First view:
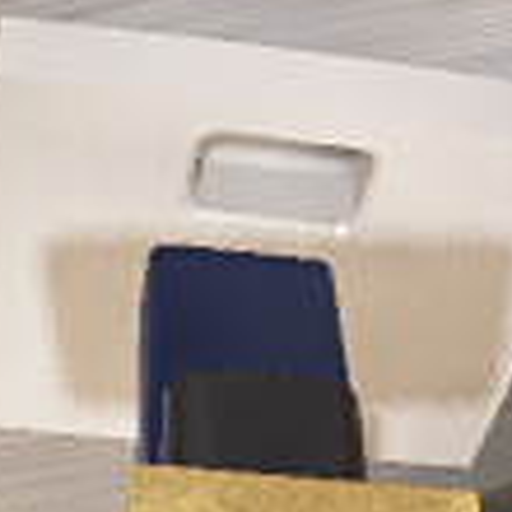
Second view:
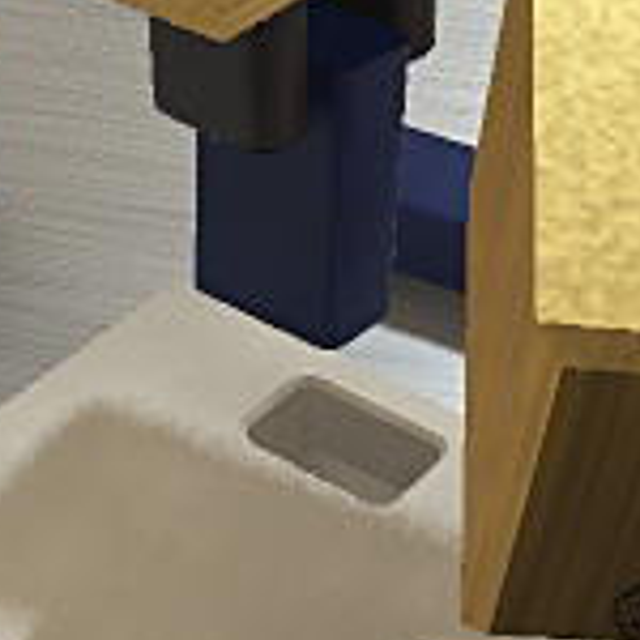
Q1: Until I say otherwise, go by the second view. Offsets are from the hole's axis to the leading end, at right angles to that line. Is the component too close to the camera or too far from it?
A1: Too far

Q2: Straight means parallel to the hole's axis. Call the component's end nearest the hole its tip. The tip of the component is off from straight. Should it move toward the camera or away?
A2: away

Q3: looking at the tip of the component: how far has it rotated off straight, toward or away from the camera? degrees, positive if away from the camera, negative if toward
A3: -5°

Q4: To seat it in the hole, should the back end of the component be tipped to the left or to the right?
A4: left

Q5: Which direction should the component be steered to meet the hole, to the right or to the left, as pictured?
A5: It should be steered to the right.

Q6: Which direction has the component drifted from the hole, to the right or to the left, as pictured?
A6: It has drifted to the left.

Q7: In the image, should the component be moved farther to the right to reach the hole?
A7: Yes
